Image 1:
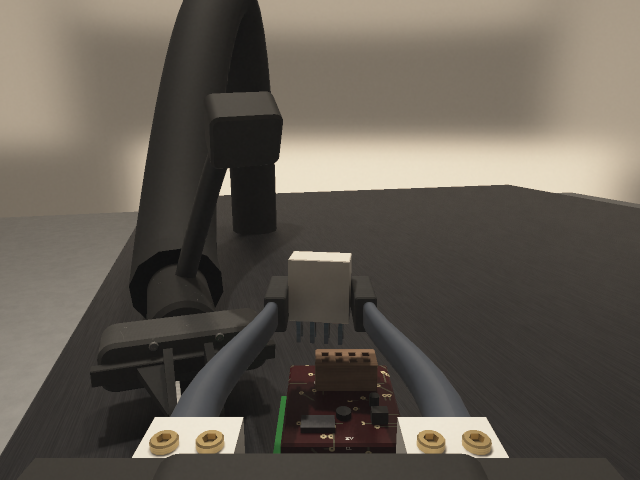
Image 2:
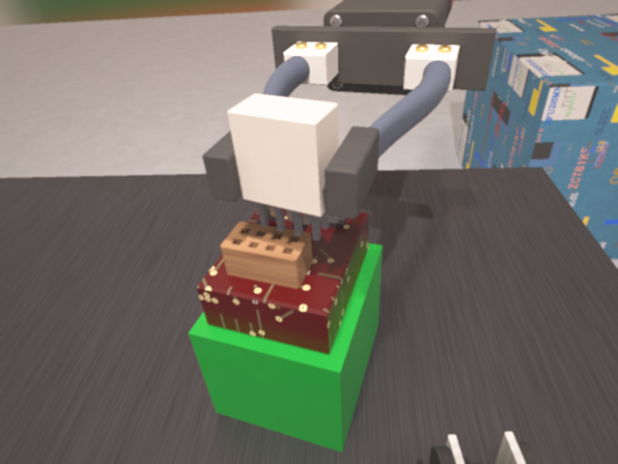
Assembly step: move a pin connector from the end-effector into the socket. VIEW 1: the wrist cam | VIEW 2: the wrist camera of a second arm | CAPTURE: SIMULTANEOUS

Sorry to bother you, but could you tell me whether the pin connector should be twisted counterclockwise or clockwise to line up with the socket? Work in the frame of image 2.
Counterclockwise
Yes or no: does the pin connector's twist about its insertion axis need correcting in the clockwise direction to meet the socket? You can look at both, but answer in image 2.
No
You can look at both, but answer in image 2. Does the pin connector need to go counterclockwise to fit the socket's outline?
Yes
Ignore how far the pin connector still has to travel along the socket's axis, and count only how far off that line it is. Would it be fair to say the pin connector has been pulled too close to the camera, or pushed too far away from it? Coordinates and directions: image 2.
pulled
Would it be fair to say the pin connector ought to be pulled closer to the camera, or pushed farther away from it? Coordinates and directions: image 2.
pushed
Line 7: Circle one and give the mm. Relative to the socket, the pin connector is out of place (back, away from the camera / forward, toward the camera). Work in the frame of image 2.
Forward, toward the camera, 4.7 mm
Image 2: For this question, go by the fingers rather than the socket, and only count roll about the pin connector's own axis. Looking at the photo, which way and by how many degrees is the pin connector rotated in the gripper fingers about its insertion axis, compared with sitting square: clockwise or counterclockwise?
clockwise, 7°
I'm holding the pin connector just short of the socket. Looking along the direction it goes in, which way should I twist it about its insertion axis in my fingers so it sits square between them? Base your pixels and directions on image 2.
Counterclockwise
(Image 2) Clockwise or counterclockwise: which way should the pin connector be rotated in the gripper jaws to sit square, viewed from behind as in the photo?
Counterclockwise
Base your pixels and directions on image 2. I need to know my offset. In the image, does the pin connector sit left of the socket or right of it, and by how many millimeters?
Right of it, 8.2 mm
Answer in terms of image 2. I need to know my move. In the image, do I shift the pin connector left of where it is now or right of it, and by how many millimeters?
Left of it, 8.2 mm
